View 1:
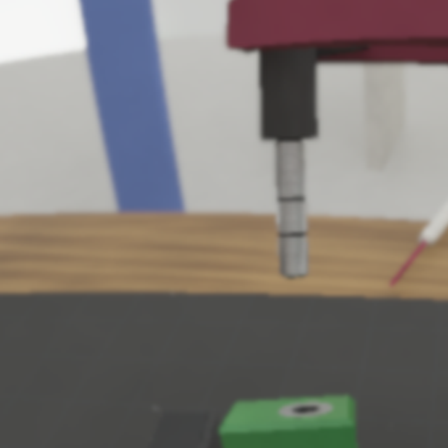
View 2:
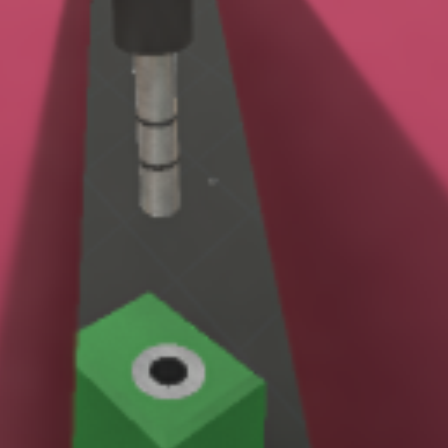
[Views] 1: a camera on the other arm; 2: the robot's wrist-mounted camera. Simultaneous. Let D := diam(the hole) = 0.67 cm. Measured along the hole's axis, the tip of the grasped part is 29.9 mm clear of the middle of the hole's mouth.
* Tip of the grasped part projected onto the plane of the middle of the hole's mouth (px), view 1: (304, 410)
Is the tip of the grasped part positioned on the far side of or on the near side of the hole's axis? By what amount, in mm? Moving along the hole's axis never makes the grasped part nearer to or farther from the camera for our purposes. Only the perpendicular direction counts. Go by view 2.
0.4 mm to the near side
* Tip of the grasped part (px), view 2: (161, 209)
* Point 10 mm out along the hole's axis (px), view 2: (168, 317)
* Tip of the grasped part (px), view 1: (294, 277)
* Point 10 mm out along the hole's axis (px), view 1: (302, 366)
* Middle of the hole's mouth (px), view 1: (305, 409)
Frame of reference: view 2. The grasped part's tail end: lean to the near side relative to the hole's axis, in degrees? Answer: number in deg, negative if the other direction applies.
4
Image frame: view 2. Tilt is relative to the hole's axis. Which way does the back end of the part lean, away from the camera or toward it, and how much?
Toward the camera, 4 degrees.
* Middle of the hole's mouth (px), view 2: (168, 371)
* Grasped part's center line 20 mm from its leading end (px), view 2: (155, 96)
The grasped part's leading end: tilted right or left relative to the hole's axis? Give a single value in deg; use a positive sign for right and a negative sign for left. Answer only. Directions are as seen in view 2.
2
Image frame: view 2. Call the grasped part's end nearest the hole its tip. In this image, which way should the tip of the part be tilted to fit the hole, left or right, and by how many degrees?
Left, 2 degrees
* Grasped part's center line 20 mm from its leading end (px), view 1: (290, 185)
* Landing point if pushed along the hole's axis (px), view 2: (163, 373)
